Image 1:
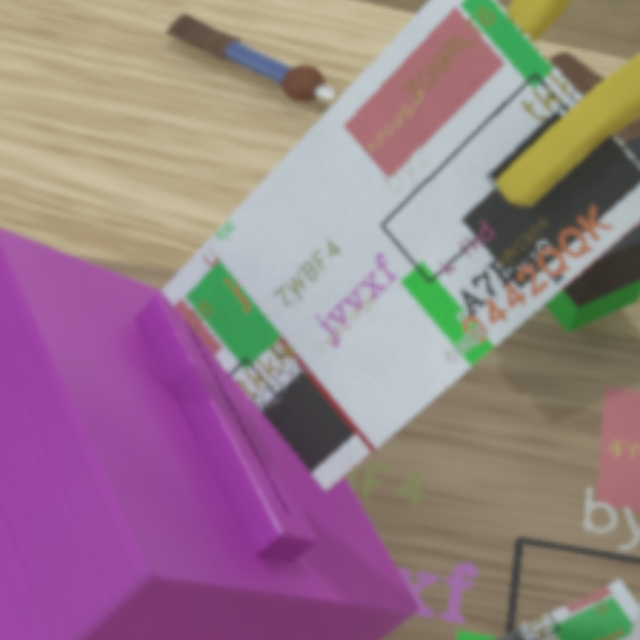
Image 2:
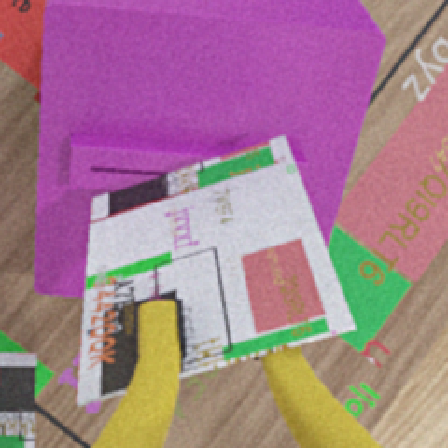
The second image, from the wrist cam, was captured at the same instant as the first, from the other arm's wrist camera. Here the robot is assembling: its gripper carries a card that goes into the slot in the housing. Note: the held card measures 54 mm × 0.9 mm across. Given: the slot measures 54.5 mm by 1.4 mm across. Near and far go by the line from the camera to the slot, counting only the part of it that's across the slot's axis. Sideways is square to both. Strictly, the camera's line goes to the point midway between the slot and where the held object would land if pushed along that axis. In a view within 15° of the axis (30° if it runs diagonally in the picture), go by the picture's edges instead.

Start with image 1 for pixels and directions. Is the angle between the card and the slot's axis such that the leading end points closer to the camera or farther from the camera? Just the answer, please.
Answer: Farther
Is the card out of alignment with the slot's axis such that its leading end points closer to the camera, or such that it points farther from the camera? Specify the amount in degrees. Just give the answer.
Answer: Farther, 4.2°
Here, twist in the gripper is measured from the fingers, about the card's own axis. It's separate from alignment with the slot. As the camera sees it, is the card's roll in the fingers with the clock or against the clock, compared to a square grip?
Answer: against the clock
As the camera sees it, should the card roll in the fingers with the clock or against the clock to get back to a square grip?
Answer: with the clock
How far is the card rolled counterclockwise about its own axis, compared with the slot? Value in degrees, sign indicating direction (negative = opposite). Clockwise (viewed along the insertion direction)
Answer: 25.5
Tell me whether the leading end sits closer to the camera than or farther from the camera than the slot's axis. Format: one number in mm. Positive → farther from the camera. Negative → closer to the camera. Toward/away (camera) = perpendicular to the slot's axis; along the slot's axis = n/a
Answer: -6
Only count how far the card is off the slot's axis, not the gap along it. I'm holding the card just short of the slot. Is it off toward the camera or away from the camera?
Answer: It's off toward the camera.
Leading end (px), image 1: (243, 390)
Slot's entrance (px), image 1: (234, 412)
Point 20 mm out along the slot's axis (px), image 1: (299, 351)
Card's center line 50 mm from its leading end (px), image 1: (416, 223)
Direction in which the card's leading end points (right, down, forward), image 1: [-0.63, 0.58, 0.52]
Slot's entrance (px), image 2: (187, 175)
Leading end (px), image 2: (186, 168)
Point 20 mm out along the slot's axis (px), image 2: (193, 213)
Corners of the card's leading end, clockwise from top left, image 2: (97, 196), (279, 136), (280, 139), (98, 199)
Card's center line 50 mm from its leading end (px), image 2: (199, 266)
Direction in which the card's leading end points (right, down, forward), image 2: [0.00, -0.56, 0.83]
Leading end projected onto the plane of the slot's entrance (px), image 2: (184, 155)
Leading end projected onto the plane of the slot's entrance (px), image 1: (219, 413)
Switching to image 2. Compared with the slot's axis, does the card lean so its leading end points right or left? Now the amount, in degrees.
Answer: Right, 0.9°
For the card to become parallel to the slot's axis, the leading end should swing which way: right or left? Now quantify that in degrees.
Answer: Left, 0.9°
